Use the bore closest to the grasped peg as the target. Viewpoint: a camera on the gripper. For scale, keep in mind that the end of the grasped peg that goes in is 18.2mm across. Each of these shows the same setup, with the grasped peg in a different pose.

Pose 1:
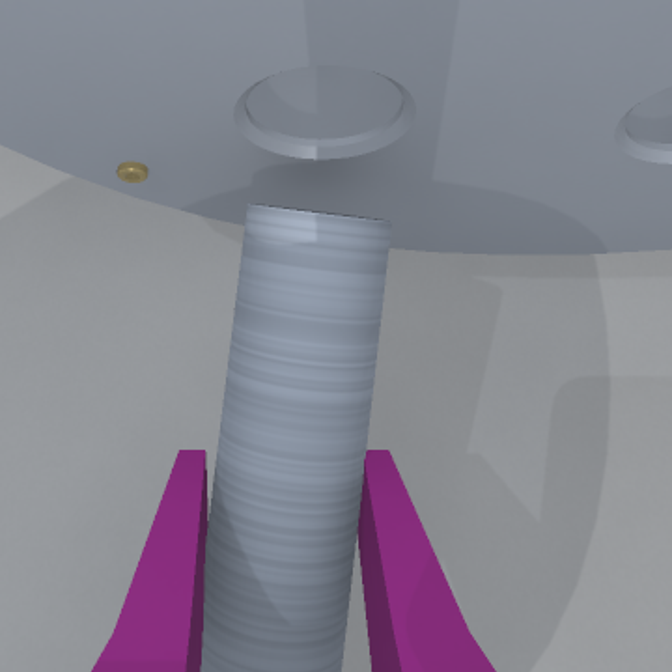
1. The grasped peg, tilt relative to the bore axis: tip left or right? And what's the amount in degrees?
8° right
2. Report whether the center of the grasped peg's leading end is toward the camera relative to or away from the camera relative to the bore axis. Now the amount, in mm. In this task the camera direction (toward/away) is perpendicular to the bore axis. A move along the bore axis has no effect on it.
12 mm away
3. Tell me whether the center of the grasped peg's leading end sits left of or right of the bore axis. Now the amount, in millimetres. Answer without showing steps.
1 mm left
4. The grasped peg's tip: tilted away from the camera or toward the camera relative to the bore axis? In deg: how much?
25° toward

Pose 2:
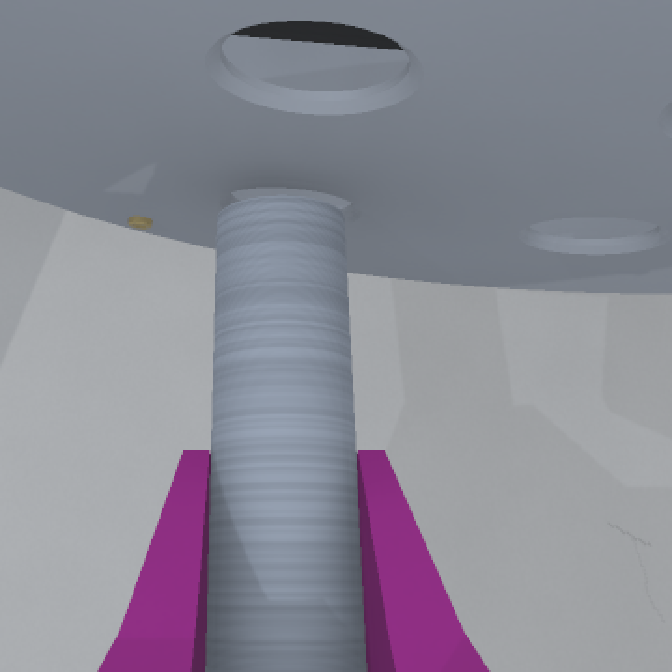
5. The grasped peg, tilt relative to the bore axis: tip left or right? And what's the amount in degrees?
5° left
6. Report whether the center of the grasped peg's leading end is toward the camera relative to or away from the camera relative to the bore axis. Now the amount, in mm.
7 mm toward
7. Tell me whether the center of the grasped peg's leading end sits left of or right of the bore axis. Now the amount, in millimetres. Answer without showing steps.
1 mm left
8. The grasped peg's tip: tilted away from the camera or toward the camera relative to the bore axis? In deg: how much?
7° away
